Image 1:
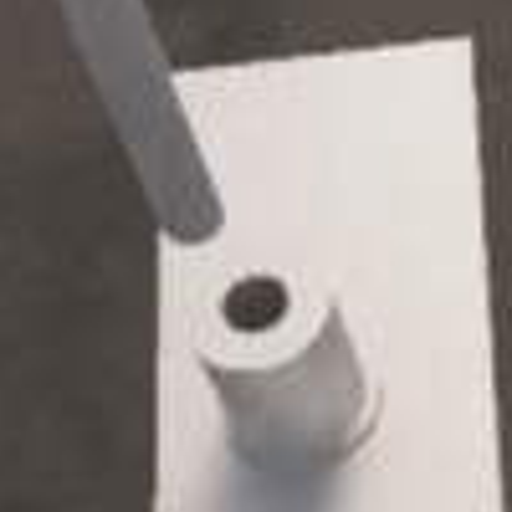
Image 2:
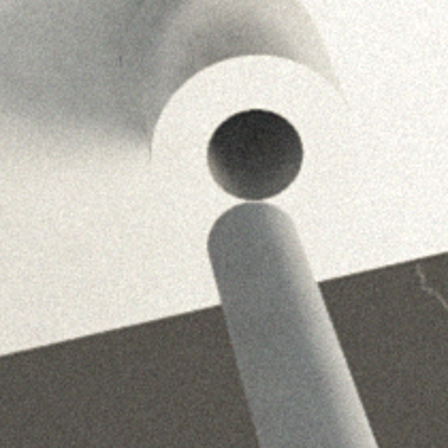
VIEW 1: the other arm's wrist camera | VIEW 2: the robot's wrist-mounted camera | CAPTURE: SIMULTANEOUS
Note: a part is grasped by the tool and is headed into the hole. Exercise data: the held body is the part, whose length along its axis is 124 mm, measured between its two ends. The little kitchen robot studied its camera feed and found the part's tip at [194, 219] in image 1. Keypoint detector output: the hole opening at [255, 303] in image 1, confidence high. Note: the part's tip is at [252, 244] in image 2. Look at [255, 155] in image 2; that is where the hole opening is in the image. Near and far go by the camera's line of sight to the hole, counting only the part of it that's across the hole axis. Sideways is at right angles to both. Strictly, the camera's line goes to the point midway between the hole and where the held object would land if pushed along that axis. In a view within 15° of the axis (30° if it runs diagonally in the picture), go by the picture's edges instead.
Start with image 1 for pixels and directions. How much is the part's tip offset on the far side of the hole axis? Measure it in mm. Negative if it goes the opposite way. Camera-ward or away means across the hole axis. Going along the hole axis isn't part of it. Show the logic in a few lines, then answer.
Image 1: tip at [194, 219], hole at [255, 303]
Image 2: tip at [252, 244], hole at [255, 155]
Let g be the gap along the axis, d the offset away from image 1's camera, and s the offset to the right in image 1
s ≈ -2.6 mm
In image 1 it looks 13.1 mm out along the axis: 0.53 g + 0.85 d + 0.01 s = 13.1
In image 2 it looks -2.1 mm across the axis (right is positive): 0.94 d + 0.33 s = -2.1
Solving: g = 26.9 mm, d = -1.3 mm
So: -1.3

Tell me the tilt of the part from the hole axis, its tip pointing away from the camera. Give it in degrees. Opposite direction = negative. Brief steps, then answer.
If it were straight, the part would be seen about 34° from end-on
It's seen about 36° from end-on
Its tail end leans 36 - 34 = 2° away from the camera, so its tip points toward the camera
So: -2

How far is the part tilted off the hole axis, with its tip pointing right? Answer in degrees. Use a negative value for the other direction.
-1
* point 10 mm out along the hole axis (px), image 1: [239, 268]
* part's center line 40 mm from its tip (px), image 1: [114, 32]
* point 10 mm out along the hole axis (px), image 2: [264, 191]
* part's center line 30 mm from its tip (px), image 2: [299, 391]
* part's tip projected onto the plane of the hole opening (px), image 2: [229, 141]
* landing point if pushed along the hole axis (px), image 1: [240, 319]

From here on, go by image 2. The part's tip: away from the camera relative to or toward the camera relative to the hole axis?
toward

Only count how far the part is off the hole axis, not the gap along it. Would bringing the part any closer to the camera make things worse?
Yes

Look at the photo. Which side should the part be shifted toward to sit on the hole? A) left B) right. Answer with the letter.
B

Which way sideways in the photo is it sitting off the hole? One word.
left

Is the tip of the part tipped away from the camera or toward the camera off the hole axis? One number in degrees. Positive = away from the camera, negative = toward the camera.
-1

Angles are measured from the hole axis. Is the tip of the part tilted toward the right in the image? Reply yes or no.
no
